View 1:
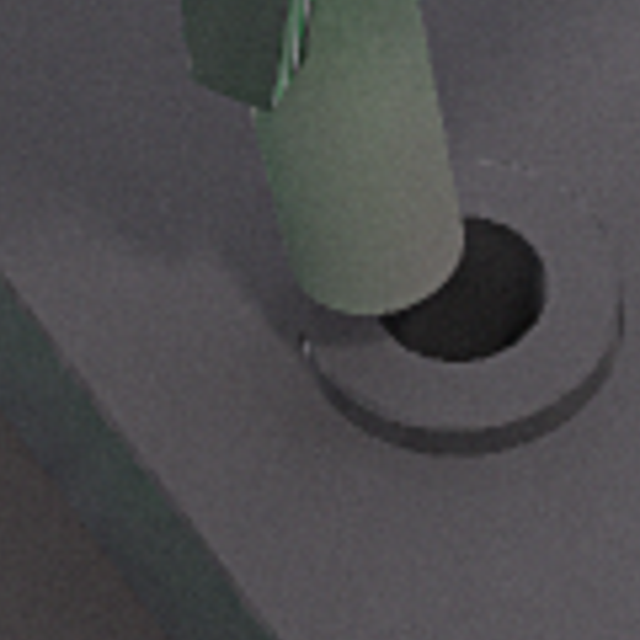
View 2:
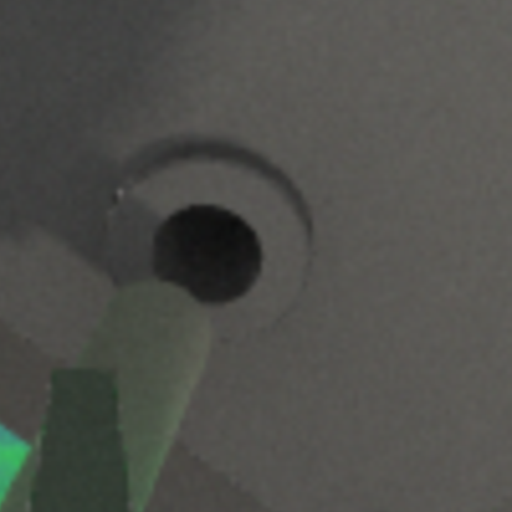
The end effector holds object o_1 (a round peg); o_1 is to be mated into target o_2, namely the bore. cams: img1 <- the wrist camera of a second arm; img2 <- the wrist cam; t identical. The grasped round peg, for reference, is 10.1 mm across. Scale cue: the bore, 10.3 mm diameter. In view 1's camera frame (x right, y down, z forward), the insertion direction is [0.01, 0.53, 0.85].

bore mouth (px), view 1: (459,288)
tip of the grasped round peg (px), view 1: (375,243)
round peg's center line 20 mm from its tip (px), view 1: (323,12)
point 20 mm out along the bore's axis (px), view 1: (437,85)
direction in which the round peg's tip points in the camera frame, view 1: [0.08, 0.58, 0.81]
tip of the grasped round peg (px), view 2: (156,330)
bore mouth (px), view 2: (206,255)
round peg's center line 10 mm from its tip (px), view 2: (130,386)
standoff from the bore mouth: 7.9 mm
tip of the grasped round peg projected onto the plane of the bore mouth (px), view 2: (169,286)
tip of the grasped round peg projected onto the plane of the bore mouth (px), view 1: (386,320)

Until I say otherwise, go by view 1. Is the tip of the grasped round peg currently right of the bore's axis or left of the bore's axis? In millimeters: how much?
left, 4.5 mm

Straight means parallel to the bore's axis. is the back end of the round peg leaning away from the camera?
yes

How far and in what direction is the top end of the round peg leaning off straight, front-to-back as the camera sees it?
4.1° away from the camera

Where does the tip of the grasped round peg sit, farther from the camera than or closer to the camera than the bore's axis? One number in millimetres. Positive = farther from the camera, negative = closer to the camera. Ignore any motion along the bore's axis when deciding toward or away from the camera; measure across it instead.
-1.6

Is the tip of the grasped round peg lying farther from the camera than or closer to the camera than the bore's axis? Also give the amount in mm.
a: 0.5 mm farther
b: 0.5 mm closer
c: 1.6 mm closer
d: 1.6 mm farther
c

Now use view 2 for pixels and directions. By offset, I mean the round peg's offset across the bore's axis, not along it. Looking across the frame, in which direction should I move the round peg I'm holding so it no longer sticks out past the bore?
To the right.

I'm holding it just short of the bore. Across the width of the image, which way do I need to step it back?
To the right.
